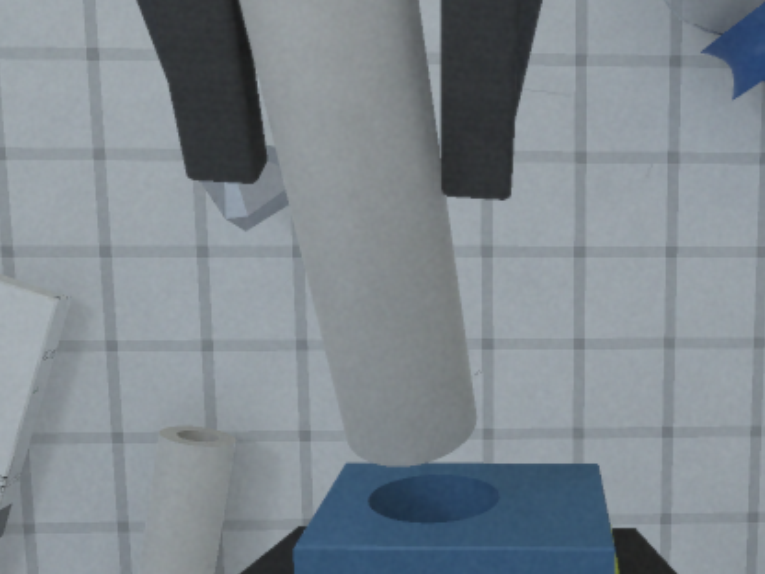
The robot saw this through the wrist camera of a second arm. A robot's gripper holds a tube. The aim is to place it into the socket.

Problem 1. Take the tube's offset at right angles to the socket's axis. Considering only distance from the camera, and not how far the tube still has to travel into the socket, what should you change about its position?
Move it farther from the camera

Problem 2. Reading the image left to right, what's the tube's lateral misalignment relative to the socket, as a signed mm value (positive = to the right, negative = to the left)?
-3.4 mm

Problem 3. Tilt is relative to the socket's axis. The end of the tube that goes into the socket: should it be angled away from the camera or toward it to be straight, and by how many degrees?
Toward the camera, 20.6°

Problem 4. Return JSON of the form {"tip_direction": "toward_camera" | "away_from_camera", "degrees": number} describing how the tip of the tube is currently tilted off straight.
{"tip_direction": "away_from_camera", "degrees": 20.6}

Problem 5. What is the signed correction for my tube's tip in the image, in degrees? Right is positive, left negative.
-7.2°

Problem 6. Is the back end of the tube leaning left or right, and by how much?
Left, 7.2°

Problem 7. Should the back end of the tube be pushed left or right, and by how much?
Right, 7.2°
